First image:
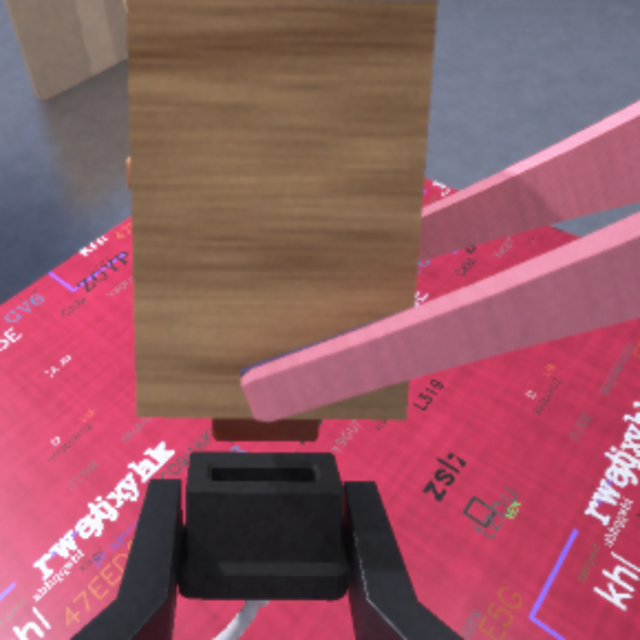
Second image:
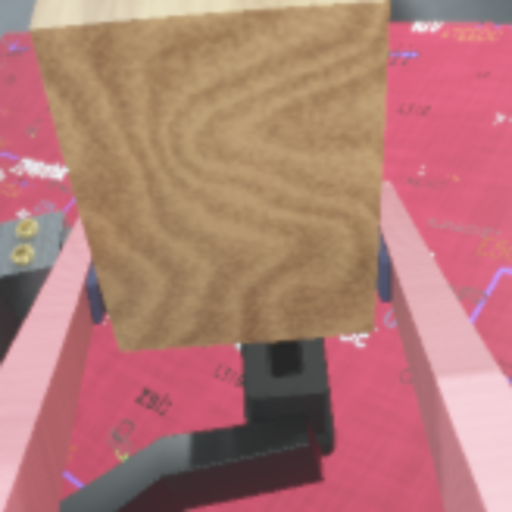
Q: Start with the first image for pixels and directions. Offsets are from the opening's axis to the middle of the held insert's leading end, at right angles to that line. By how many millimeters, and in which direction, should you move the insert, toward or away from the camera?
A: 5.9 mm away from the camera
